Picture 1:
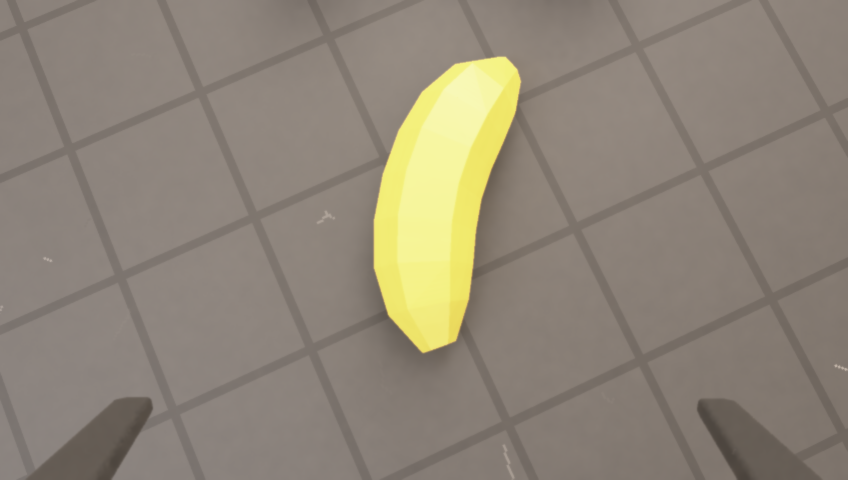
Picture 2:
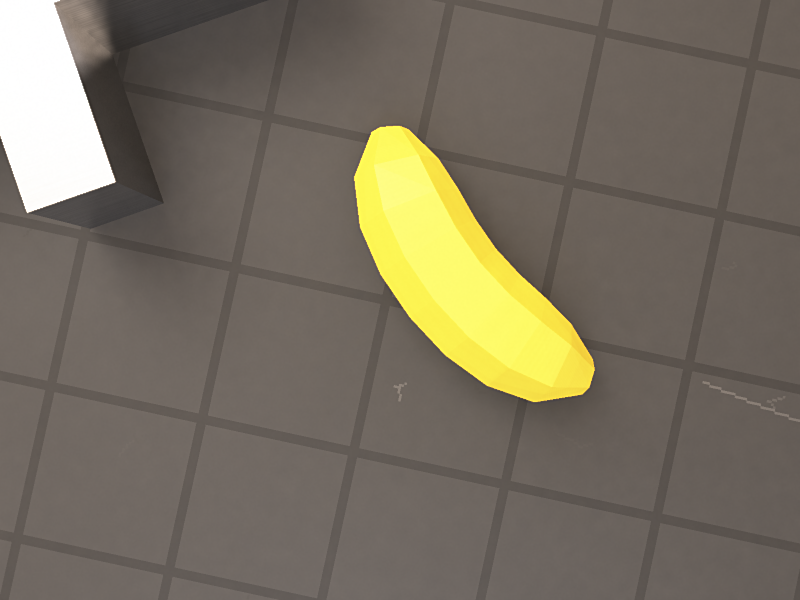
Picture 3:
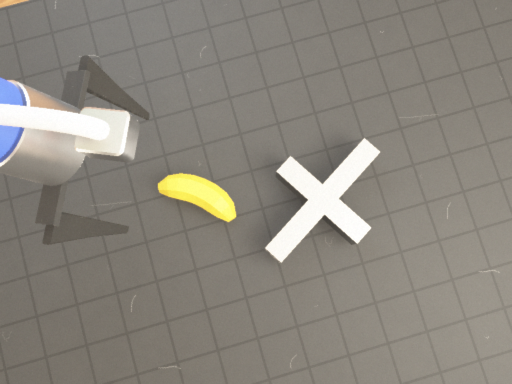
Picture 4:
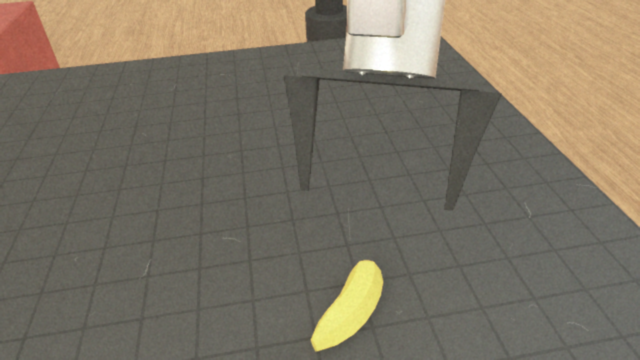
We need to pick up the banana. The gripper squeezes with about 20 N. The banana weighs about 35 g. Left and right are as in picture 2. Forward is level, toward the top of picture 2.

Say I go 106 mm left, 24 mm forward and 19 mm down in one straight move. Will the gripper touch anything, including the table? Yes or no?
No
